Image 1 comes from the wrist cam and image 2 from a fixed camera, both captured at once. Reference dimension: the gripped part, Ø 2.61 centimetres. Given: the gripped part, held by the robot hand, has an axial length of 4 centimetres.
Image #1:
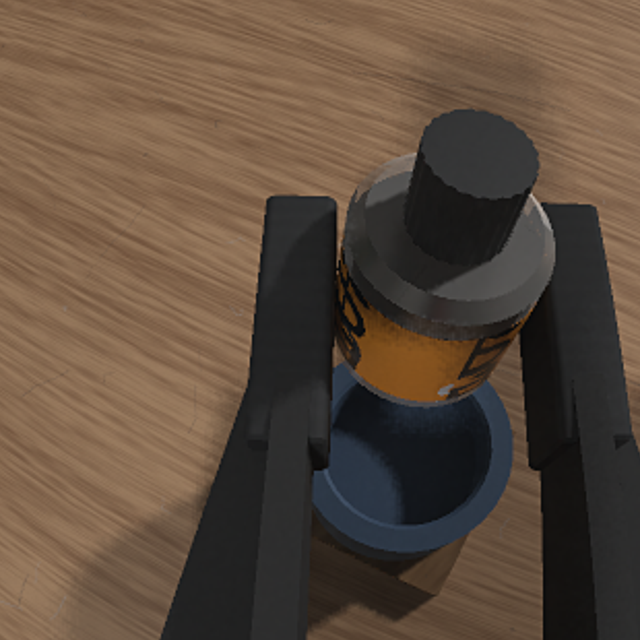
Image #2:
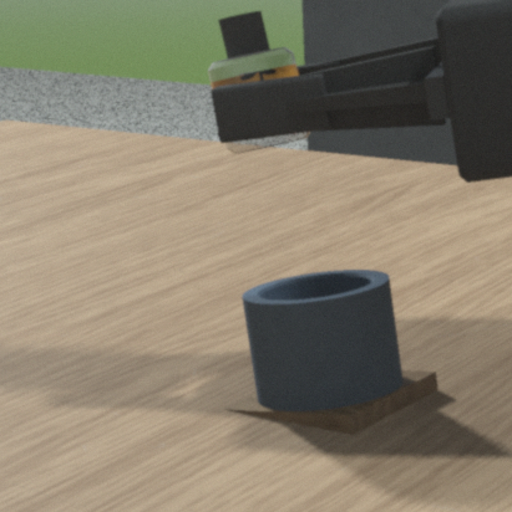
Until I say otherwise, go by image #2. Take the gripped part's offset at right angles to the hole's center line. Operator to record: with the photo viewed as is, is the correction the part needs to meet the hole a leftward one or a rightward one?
Rightward
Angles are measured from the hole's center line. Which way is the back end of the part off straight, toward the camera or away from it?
Away from the camera, by 6°.
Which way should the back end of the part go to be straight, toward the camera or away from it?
Toward the camera, by 6°.
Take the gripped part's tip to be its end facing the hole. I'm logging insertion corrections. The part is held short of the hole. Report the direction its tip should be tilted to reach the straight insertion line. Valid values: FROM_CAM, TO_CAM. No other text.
FROM_CAM
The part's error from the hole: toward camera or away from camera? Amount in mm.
Toward camera, 1.0 mm.
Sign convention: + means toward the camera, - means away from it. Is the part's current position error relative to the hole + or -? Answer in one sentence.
The error is +.
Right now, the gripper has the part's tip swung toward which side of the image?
Right
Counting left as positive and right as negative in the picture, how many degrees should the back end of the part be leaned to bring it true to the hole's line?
-5°
